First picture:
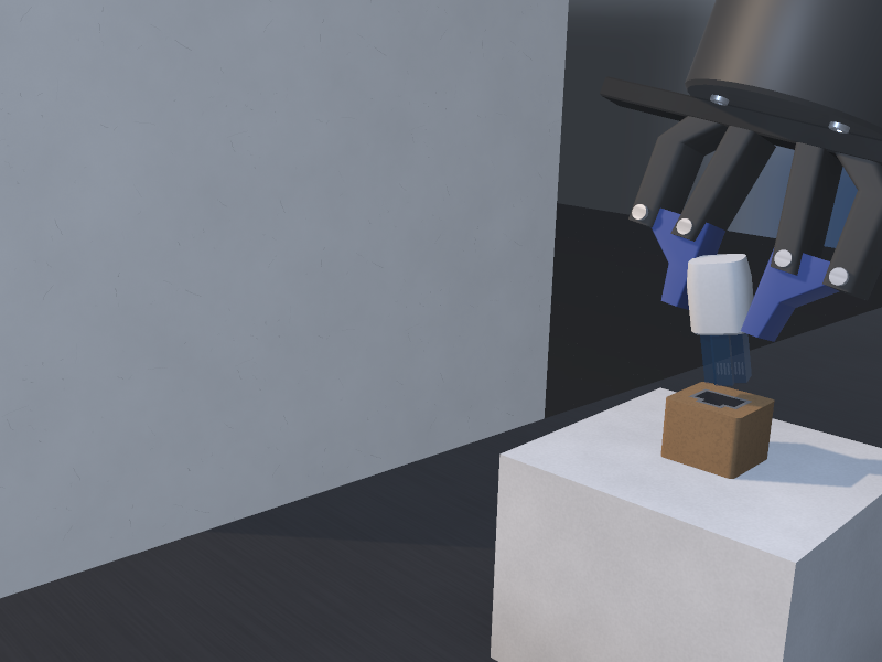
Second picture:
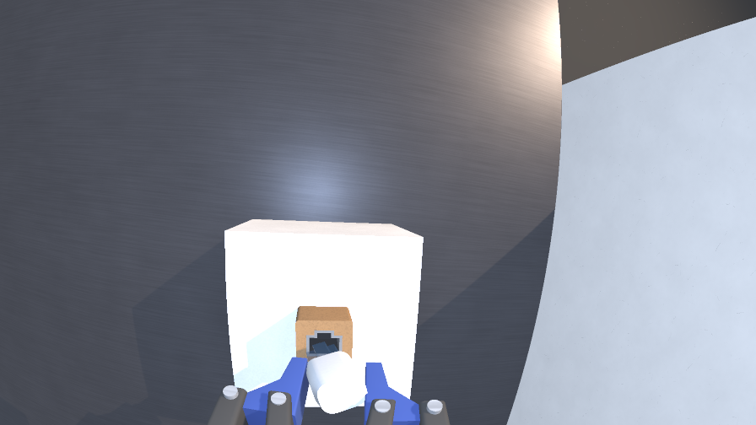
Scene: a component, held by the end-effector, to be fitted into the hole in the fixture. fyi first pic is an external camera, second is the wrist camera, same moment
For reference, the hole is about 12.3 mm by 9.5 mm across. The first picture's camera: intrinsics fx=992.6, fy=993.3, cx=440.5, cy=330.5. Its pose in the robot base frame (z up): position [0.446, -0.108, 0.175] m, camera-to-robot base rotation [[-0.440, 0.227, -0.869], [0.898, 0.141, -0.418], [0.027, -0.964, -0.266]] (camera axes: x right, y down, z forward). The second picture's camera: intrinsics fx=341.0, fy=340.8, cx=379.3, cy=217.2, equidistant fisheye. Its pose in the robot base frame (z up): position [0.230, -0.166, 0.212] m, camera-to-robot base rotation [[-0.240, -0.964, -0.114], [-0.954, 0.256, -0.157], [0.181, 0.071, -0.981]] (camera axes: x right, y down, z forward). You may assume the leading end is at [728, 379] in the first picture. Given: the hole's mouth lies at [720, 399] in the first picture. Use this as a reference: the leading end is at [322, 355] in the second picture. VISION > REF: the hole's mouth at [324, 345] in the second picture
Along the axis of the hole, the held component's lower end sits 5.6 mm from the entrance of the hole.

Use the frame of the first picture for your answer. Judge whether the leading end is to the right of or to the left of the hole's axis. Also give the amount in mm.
Right, 2 mm
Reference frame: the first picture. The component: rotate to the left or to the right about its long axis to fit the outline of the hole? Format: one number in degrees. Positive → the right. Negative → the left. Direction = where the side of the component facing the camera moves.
-15
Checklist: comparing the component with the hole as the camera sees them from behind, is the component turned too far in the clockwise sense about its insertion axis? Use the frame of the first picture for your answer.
No
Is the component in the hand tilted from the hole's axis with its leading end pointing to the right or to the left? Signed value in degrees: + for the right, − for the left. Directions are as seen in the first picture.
11
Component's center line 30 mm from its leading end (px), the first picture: [718, 276]
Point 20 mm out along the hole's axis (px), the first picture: [727, 331]
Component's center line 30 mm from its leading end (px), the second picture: [339, 387]
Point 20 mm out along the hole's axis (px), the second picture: [326, 369]
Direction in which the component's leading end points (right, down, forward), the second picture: [-0.33, 0.04, 0.94]
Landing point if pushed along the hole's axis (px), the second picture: [321, 349]
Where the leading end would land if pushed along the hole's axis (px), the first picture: [726, 398]
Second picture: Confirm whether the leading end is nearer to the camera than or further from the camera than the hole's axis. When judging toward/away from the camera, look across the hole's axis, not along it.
Further
